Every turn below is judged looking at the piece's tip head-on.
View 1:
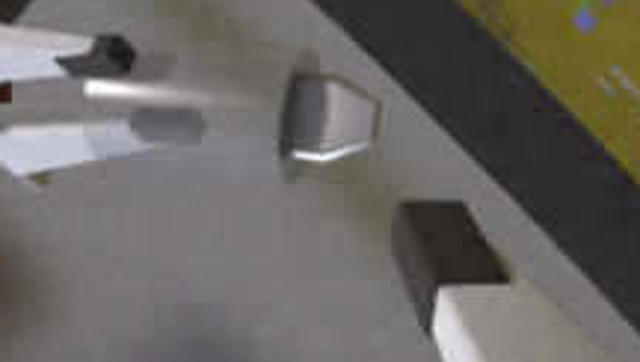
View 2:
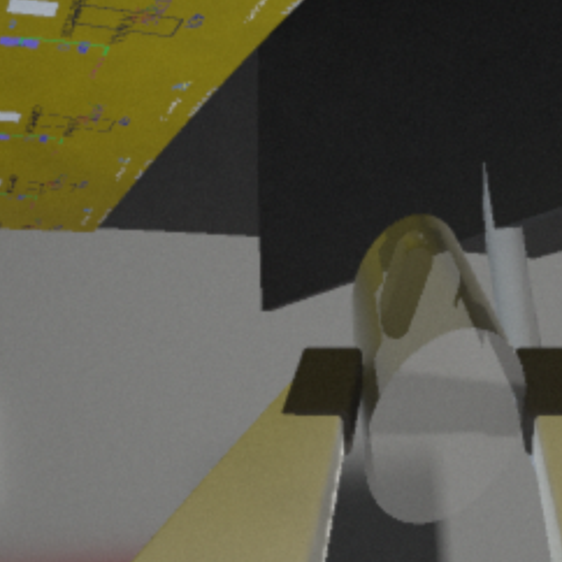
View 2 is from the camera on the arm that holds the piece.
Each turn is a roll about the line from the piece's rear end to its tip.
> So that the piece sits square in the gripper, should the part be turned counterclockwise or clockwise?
Clockwise

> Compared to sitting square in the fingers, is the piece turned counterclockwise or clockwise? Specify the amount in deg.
20° counterclockwise
